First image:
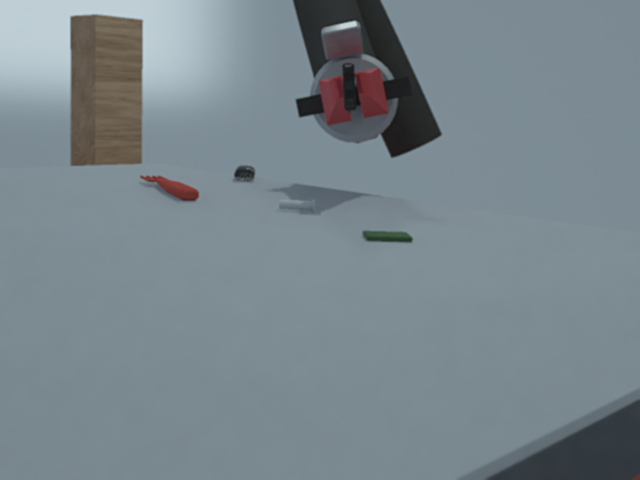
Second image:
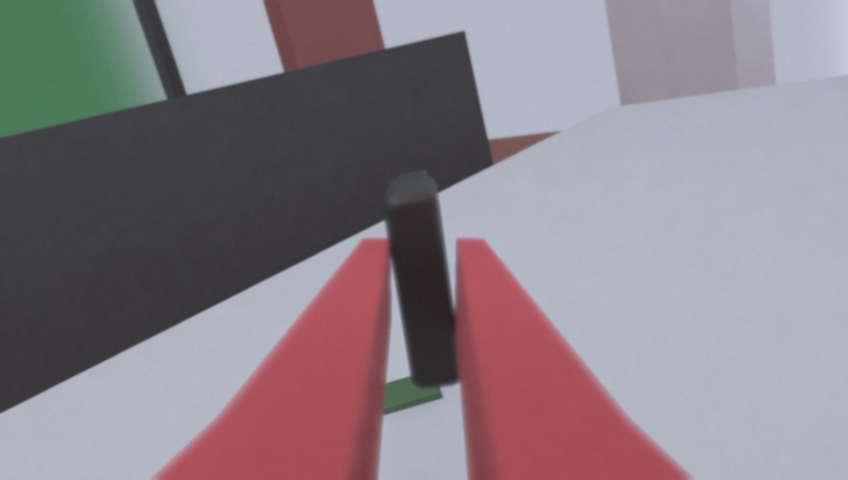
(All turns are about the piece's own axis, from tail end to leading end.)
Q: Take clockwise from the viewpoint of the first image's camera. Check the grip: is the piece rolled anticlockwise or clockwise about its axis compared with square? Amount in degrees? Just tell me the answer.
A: clockwise, 8°

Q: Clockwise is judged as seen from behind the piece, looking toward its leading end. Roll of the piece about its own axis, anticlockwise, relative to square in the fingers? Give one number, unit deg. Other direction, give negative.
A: 8
